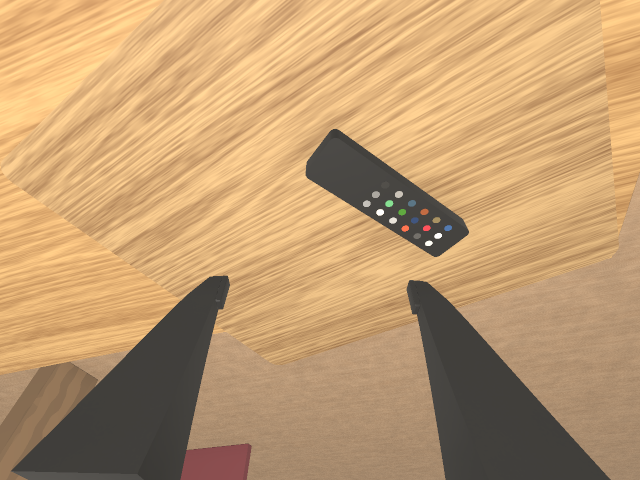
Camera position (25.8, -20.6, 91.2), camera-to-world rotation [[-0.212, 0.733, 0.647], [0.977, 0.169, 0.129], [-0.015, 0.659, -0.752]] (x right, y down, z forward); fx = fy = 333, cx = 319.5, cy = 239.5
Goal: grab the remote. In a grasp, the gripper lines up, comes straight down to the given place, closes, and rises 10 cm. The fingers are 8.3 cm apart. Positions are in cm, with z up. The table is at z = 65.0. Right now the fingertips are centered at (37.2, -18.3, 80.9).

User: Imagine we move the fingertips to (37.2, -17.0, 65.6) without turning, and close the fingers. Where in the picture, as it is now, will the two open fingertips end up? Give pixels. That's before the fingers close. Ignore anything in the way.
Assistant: (287, 141) and (388, 144)

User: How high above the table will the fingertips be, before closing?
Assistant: 0.6 cm

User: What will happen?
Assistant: It slips out as the fingers close.

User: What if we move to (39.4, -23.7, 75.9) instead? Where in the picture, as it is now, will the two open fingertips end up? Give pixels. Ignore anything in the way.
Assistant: (156, 228) and (294, 231)

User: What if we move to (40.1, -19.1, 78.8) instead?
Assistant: (221, 282) and (368, 286)
